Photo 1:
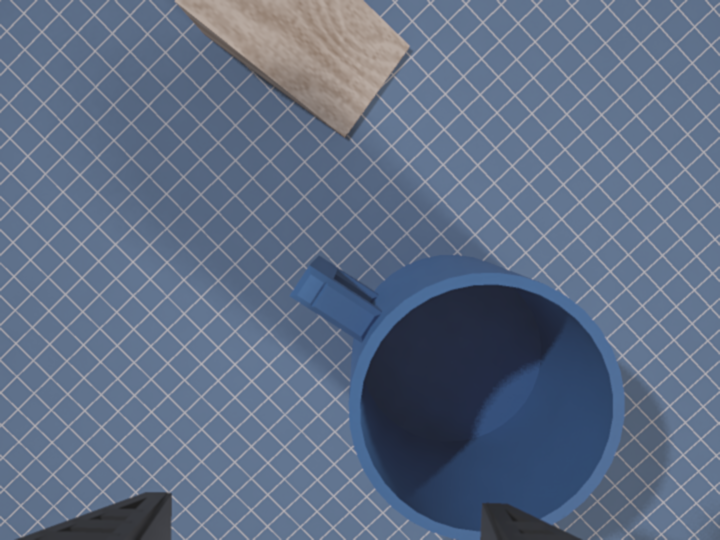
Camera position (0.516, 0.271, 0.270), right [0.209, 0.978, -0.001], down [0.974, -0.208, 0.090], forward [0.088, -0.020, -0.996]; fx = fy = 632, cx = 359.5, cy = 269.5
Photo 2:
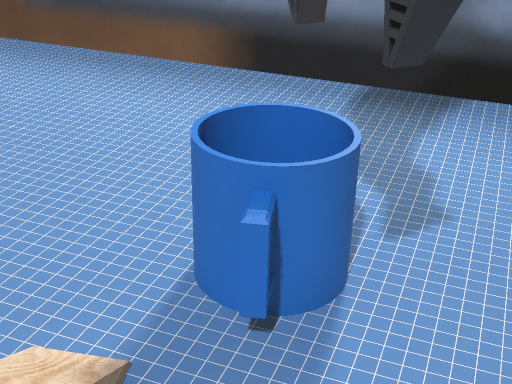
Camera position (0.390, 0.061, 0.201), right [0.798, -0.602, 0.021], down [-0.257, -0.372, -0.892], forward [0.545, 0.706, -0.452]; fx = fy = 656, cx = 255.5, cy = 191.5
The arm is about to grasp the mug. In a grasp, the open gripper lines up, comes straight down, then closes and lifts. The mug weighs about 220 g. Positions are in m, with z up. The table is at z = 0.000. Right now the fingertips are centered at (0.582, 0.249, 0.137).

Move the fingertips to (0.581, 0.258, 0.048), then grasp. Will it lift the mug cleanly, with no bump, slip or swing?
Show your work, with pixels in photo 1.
Open fingertips: (269, 393) and (458, 399)
Their height above the table: 0.048 m
Way in: clear.
The fingers overlap it by 0.033 m from their tips.
Width at the pads: 0.005 m
Once gripped, the pads press on it about 5° from head-on.
Weight: about 220 g
Center of mass: (449, 362), 0.036 m horizontally from the middle of where it's gripped
The pads can hold that.
Answer: Yes.

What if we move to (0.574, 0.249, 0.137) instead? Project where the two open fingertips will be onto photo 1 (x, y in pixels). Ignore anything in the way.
(163, 488) and (473, 498)

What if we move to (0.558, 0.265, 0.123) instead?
(231, 386) and (517, 395)

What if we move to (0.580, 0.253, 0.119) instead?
(207, 477) and (481, 486)

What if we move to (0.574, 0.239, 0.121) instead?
(143, 470) and (421, 479)

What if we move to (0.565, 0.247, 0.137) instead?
(146, 452) and (457, 463)
